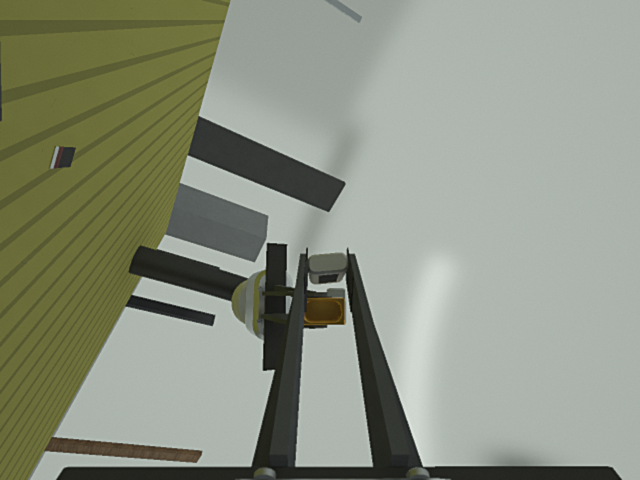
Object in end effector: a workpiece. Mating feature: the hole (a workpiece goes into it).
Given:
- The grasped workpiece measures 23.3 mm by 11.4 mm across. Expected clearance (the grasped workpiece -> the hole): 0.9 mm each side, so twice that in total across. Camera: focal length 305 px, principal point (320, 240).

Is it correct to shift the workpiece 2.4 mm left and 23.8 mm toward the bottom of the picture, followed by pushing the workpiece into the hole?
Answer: Not yet. Swing the workpiece's back end 7.3 degrees toward the bottom of the picture, pivoting on its tip. Twist it 5.5 degrees clockwise, as seen from its back end. Then make that move, and push it straight in.
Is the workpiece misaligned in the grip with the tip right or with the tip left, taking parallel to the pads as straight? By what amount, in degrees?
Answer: left, 0.1 degrees
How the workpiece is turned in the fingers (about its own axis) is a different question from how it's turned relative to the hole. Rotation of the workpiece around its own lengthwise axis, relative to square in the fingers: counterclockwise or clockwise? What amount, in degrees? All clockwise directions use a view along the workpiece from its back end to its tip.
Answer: counterclockwise, 5.5 degrees
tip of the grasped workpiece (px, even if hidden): (326, 275)
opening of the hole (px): (322, 311)
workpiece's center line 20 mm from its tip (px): (326, 269)
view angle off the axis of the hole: 3.4 degrees
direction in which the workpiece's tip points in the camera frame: [-0.01, 0.29, 0.96]
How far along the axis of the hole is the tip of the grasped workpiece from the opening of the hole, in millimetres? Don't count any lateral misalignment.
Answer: Hard to tell from nearly end-on: roughly 0 to 16 mm. A side view would help.
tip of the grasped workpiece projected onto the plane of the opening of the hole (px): (326, 275)
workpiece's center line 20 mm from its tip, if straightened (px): (326, 273)
